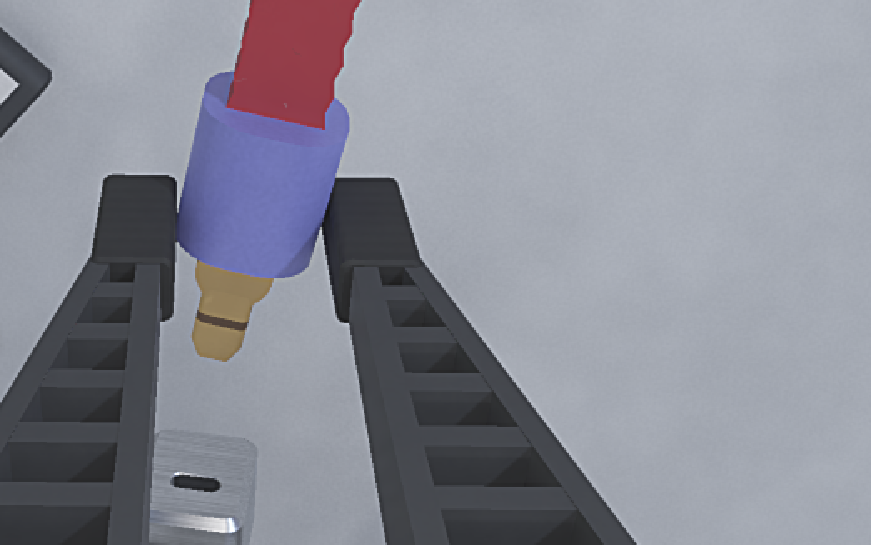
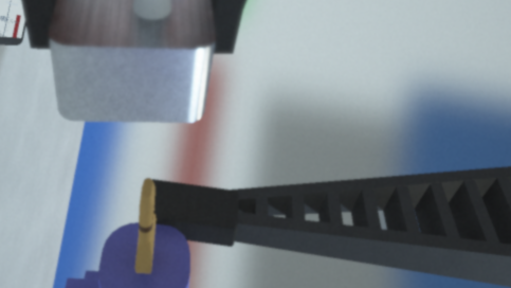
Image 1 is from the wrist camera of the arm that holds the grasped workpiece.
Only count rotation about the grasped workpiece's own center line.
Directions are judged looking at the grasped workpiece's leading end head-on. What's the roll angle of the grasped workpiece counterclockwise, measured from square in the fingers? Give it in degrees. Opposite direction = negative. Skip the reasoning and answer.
5.8
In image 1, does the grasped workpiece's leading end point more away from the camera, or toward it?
Away
